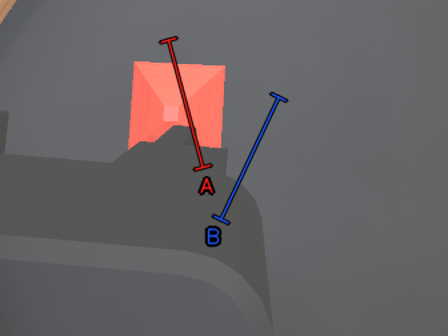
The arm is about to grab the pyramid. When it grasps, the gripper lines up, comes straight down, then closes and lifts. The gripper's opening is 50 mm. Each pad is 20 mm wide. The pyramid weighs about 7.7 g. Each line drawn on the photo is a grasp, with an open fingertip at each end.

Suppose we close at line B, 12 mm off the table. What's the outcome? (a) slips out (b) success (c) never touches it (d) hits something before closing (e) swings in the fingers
c
